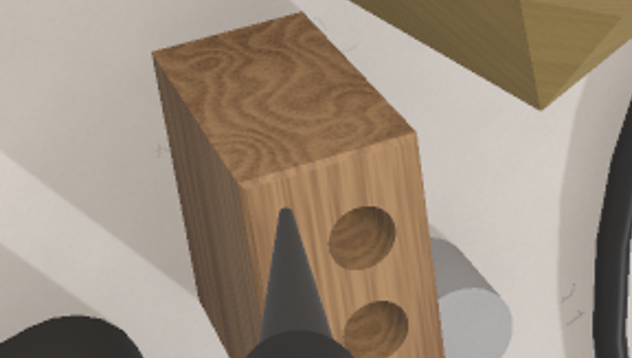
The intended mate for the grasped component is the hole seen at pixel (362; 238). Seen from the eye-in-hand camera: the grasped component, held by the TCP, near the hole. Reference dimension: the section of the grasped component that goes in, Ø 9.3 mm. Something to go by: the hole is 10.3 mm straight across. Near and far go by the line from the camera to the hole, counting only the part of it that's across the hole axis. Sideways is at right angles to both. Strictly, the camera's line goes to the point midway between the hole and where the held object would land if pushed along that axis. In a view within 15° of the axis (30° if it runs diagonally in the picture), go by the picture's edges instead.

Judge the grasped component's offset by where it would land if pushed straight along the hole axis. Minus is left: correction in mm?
6 mm
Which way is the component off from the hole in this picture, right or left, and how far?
Left, 6 mm
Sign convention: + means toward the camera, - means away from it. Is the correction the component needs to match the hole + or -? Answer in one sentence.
The correction is -.
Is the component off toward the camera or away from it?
toward
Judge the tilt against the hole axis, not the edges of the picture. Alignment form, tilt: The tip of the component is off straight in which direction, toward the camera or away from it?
The tip is off straight by 16° away from the camera.
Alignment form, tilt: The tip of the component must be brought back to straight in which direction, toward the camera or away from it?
The tip must be brought back 16° toward the camera.
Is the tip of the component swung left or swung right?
It's swung right.
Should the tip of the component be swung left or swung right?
It should be swung left.
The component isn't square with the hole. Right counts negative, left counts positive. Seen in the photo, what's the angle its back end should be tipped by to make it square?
-10°
